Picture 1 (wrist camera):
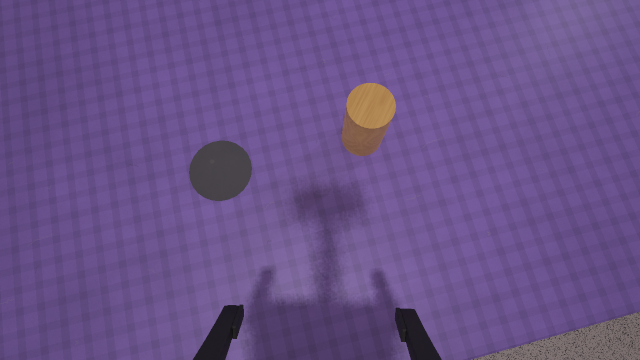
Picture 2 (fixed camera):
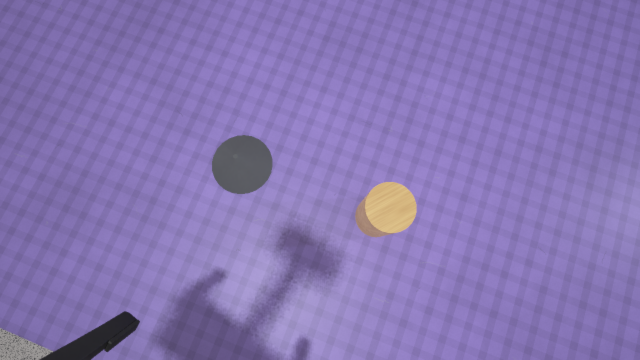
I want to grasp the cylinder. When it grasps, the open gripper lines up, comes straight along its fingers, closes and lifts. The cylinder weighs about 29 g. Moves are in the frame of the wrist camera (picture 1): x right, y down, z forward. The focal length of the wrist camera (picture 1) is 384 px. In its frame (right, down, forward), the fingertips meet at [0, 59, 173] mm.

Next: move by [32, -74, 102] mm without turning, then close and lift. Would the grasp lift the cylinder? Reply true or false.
false

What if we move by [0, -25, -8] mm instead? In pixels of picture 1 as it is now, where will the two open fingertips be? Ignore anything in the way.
[240, 259] and [398, 262]

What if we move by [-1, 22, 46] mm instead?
[257, 321] and [376, 323]

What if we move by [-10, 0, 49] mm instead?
[243, 281] and [361, 283]

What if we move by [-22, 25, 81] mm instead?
[235, 306] and [338, 308]

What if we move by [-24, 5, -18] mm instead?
[177, 337] and [344, 340]

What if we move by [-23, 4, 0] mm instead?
[193, 318] and [344, 321]

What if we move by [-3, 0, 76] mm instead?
[262, 270] and [367, 272]
